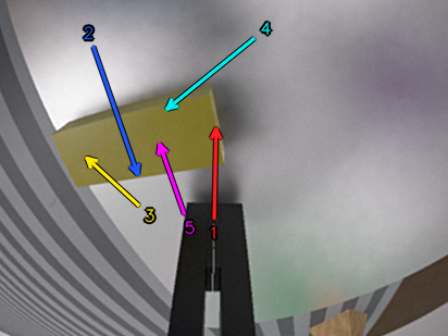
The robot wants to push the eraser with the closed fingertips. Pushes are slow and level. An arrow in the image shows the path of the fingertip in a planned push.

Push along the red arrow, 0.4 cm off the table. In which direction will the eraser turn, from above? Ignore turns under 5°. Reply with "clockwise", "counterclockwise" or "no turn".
counterclockwise

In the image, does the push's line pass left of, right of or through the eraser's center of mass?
Right of it

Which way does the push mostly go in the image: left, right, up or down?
up

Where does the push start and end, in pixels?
From (214, 218) to (216, 129)
